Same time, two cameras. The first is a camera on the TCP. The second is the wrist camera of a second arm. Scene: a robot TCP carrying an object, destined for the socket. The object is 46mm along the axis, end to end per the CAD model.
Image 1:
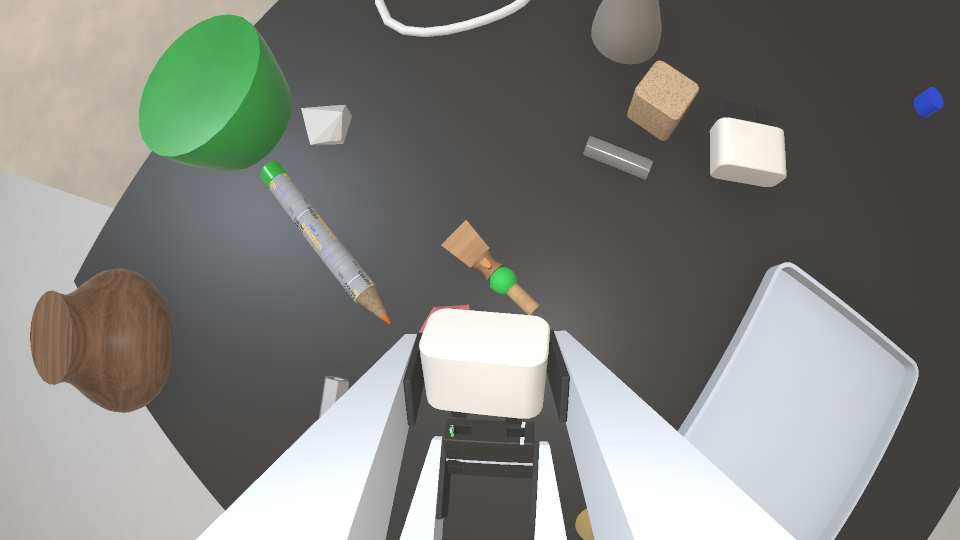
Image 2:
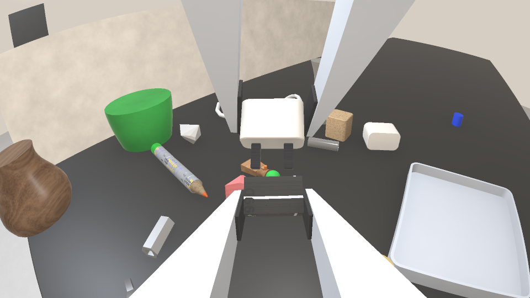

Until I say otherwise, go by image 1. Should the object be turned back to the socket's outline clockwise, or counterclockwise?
counterclockwise
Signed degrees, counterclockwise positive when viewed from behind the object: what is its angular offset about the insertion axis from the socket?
-3
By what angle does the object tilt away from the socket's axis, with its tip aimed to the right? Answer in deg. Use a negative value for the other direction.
-2
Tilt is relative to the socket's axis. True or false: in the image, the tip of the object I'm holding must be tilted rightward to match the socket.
True
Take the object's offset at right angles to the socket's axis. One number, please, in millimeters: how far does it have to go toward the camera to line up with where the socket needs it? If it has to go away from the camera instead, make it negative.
+1 mm
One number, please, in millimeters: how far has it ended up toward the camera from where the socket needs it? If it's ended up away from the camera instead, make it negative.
-1 mm
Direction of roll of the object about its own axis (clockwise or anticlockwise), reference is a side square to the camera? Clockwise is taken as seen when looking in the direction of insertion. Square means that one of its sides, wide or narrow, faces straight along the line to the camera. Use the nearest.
Clockwise
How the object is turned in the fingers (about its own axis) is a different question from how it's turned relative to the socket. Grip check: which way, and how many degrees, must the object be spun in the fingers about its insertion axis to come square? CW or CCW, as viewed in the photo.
CCW 9°
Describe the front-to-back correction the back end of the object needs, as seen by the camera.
Leaning away from the camera
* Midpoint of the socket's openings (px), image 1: (489, 430)
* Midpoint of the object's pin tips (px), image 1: (487, 417)
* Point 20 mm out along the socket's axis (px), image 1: (487, 396)
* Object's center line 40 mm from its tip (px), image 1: (485, 347)
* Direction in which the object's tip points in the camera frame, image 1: [0.02, 0.82, 0.57]
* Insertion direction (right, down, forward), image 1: [0.05, 0.87, 0.49]
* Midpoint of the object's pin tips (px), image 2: (271, 169)
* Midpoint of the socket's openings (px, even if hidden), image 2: (273, 178)
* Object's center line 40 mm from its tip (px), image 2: (272, 113)
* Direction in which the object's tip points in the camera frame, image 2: [-0.03, 0.96, -0.28]
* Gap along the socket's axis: 7 mm
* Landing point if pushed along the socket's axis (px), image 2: (272, 179)
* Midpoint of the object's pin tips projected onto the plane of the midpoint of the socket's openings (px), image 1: (488, 429)
